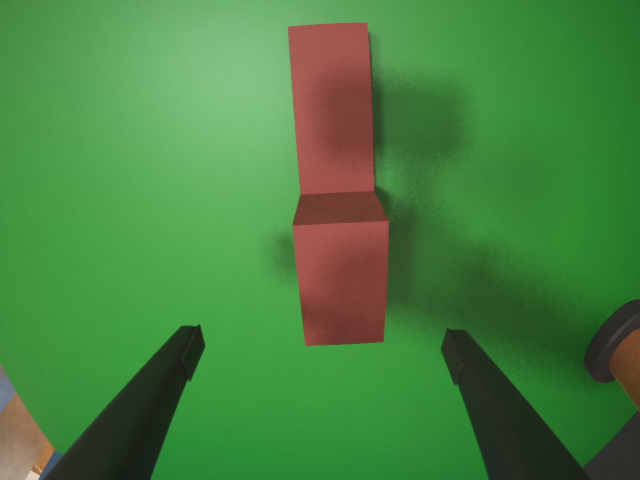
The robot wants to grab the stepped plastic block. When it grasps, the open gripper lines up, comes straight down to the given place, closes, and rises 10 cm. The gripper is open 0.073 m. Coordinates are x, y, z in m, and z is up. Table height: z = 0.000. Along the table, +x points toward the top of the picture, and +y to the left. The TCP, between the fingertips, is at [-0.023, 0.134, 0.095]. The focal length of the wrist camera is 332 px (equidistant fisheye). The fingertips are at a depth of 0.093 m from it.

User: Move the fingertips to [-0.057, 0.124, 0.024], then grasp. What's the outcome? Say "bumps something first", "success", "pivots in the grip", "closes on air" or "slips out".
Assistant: success

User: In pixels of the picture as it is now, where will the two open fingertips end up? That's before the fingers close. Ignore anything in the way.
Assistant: [273, 299] and [410, 300]

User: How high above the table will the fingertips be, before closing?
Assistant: 0.024 m

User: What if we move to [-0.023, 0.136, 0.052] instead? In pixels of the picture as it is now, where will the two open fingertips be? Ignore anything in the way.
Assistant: [232, 267] and [410, 270]

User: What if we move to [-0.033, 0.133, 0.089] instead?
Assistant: [217, 348] and [434, 351]

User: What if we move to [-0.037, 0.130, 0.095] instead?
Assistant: [223, 369] and [445, 370]

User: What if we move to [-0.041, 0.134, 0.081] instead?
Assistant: [224, 349] and [422, 352]

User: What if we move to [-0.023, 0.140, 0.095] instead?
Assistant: [184, 333] and [424, 340]

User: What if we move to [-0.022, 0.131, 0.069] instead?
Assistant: [234, 288] and [432, 290]
